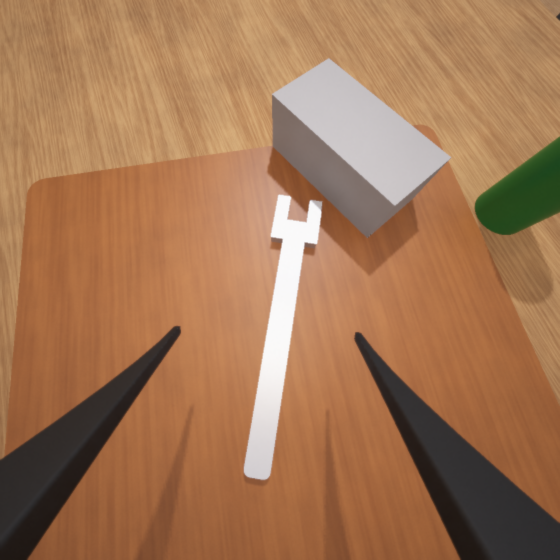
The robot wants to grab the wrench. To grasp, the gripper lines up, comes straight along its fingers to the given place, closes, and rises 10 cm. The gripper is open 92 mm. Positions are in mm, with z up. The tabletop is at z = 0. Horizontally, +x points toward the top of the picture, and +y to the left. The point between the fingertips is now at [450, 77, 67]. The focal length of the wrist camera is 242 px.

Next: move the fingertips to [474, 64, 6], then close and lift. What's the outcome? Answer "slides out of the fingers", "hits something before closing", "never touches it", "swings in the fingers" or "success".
success
